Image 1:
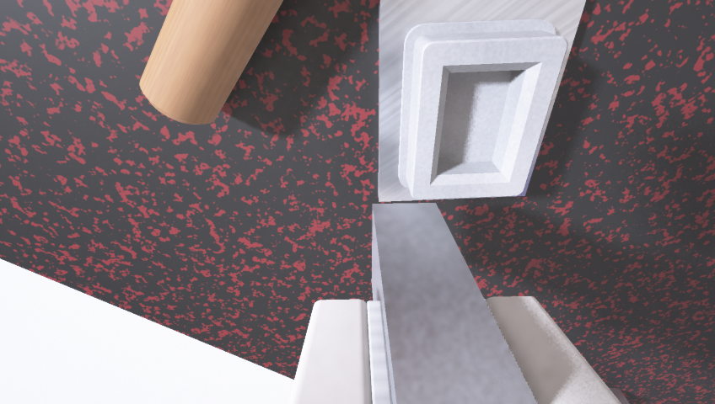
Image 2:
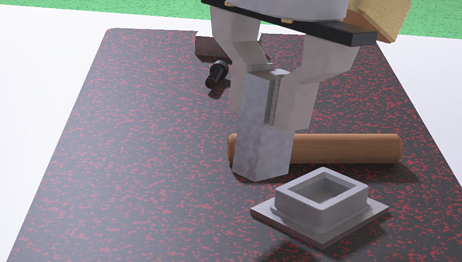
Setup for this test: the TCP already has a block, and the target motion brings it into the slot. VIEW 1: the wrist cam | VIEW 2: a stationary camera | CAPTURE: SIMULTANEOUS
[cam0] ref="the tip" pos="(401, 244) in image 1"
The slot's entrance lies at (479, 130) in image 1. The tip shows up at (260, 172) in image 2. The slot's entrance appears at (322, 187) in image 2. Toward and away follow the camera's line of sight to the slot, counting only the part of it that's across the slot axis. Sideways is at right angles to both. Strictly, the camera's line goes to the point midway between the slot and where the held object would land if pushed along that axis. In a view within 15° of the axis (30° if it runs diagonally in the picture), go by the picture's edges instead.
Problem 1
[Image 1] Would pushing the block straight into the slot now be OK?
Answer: No. Swing the block's tail end 3 deg to the left and 7 deg further from the camera, pivoting on its tip. Shift the block 28 mm to the right and 16 mm nearer to the camera. Then guide it straight in.
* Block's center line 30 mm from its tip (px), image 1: (425, 343)
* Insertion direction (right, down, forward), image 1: [-0.02, -0.57, 0.82]
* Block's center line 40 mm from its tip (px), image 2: (272, 91)
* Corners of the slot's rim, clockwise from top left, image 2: (292, 189), (325, 173), (351, 185), (319, 201)
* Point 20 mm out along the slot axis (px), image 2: (326, 149)
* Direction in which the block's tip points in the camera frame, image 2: [-0.13, 0.95, 0.30]
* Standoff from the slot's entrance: 9 mm
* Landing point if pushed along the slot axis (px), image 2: (258, 190)
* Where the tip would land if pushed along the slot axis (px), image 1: (396, 221)
